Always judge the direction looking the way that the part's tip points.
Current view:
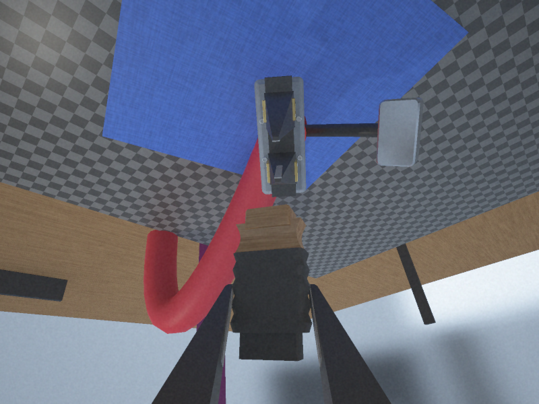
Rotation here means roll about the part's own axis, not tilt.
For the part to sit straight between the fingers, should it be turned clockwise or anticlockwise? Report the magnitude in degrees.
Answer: 18° clockwise
